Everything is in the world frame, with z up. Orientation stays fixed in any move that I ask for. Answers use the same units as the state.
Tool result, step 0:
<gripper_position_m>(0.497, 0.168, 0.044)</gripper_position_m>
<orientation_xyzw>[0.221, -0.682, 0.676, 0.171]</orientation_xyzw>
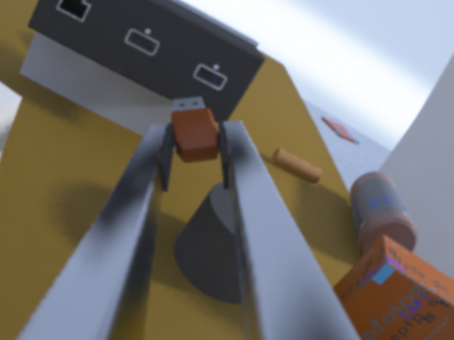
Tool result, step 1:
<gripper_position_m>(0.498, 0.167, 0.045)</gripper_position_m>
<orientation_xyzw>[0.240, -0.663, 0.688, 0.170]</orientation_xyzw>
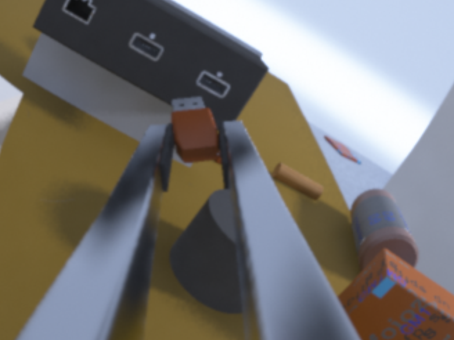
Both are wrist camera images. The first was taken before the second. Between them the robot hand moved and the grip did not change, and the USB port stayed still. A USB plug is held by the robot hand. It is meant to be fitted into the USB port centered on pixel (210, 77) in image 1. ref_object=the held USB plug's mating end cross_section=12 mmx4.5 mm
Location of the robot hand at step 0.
(0.497, 0.168, 0.044)

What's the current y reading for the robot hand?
0.167

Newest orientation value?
[0.240, -0.663, 0.688, 0.170]
